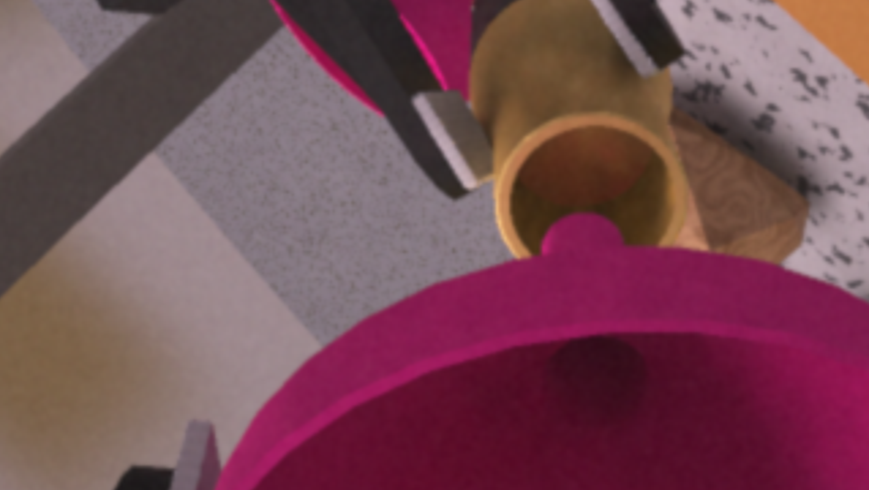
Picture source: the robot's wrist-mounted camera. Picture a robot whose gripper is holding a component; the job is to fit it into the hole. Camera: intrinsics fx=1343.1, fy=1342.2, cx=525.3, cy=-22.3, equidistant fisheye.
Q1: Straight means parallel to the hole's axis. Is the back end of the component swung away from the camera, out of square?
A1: No
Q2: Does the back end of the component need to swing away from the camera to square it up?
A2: Yes
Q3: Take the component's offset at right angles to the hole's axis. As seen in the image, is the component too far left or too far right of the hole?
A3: Too far left
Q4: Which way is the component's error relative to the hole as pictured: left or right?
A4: Left
